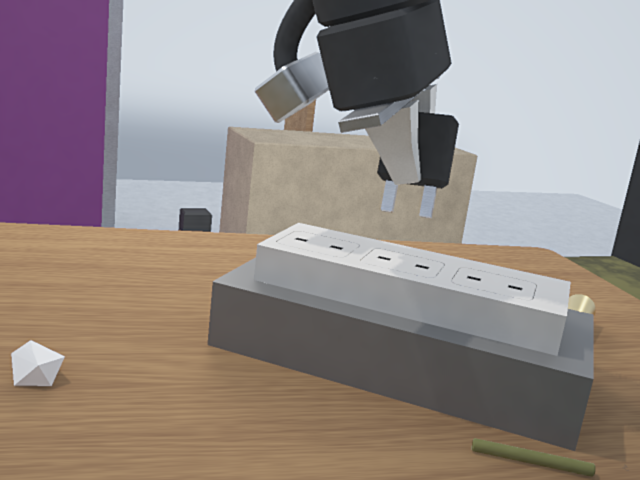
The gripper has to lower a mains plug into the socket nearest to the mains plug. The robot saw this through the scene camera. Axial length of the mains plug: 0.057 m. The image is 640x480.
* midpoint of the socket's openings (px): [403, 262]
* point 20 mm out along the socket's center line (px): [408, 228]
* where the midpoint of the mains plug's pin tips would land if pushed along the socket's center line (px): [398, 259]
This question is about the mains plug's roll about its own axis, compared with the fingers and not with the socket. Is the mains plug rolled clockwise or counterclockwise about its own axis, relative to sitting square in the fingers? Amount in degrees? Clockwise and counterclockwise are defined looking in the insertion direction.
0.0 degrees
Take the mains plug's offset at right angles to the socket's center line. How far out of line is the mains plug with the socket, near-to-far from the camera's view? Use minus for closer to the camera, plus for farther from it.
+3.6 mm
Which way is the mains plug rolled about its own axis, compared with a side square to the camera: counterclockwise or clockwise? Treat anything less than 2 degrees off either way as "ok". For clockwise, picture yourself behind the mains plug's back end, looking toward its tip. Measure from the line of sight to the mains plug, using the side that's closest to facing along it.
clockwise
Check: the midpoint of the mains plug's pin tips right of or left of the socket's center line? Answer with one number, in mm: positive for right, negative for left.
-2.6
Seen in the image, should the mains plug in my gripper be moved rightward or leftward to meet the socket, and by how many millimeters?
Rightward, 2.6 mm
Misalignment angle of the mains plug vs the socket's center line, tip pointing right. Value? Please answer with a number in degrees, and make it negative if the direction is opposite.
-1.1
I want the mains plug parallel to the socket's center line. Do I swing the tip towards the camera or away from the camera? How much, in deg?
19.7 degrees away
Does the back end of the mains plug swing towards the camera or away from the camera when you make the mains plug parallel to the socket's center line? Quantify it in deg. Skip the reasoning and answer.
19.7 degrees towards
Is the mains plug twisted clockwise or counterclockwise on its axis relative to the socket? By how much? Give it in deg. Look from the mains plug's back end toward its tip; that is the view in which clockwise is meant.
0.8 degrees clockwise
